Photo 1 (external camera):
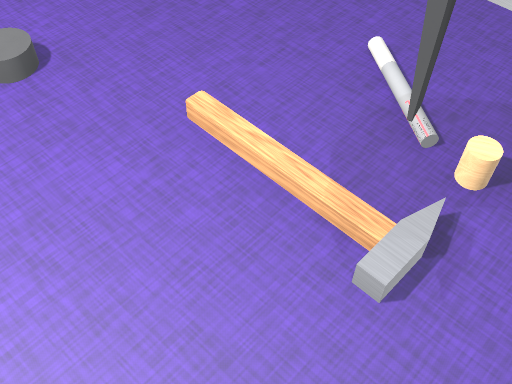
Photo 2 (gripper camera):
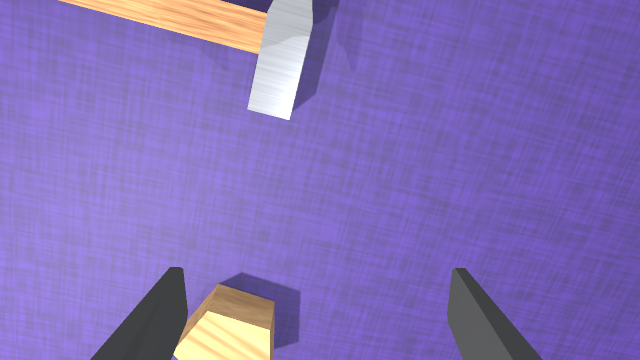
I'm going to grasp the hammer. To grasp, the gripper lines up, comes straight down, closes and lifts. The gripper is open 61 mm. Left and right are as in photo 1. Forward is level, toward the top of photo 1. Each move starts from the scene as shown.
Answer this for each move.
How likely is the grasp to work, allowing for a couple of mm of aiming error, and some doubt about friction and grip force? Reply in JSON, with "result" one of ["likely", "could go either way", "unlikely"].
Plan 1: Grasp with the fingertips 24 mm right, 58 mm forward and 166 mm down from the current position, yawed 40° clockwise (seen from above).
{"result": "likely"}
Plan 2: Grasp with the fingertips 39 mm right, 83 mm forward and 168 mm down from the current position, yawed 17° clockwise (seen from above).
{"result": "could go either way"}
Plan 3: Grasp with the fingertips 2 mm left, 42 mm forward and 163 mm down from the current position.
{"result": "likely"}
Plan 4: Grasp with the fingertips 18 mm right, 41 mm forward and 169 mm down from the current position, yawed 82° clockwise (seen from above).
{"result": "unlikely"}
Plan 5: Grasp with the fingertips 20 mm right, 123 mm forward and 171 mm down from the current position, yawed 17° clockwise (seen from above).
{"result": "unlikely"}
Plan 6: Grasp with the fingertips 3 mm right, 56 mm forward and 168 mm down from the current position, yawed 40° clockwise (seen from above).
{"result": "unlikely"}
